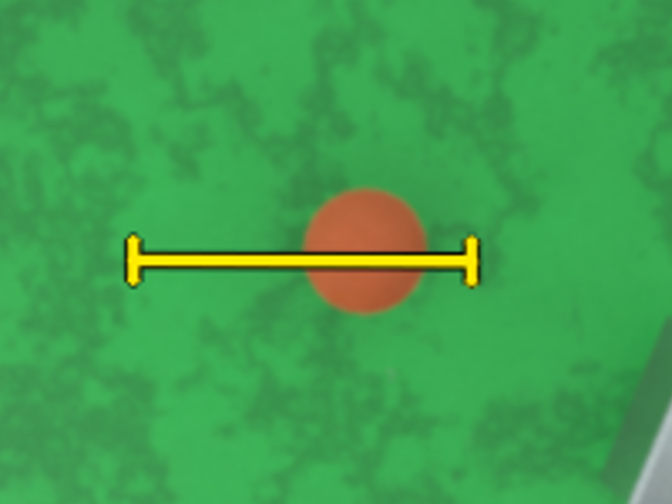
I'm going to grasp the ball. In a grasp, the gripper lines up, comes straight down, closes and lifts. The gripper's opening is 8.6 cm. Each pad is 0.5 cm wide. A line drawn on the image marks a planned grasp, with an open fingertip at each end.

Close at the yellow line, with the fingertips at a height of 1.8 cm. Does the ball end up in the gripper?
Yes
